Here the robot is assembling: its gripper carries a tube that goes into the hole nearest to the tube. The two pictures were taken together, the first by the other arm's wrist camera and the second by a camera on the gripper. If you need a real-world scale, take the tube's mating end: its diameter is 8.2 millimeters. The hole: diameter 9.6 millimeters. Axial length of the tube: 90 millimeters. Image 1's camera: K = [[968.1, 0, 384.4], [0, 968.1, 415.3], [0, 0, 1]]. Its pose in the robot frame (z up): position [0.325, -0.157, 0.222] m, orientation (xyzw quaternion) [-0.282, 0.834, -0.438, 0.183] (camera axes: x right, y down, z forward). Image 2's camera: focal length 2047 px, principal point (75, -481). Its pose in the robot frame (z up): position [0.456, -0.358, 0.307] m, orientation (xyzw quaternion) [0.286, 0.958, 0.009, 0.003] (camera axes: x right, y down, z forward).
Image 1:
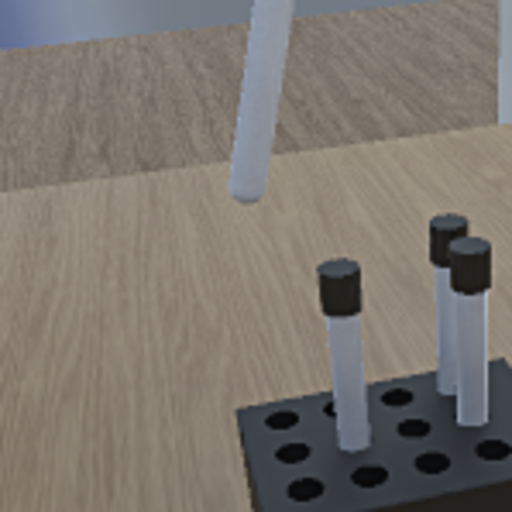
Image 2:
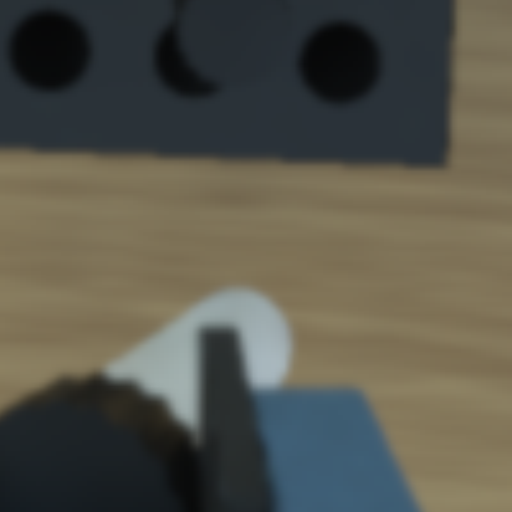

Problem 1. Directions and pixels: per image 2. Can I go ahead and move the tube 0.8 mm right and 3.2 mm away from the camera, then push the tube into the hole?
No. That move goes the wrong way. Tilt the tube's rear end 5.3° right and 19.6° away from the camera, pivoting on its tip. Shift the tube 0.8 mm right and 3.2 mm toward the camera. Then guide it straight in.
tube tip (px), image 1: (244, 203)
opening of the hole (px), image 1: (293, 453)
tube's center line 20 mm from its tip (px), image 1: (258, 111)
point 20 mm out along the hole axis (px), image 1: (284, 388)
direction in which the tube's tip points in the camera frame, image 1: [-0.19, 0.93, 0.32]
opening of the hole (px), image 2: (194, 56)
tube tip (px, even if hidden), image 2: (242, 340)
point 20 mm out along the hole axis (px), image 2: (206, 111)
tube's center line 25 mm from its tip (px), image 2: (212, 372)
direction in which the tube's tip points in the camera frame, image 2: [0.16, 0.29, 0.94]
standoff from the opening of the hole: 68.8 mm
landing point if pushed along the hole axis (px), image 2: (192, 85)
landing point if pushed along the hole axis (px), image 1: (281, 455)
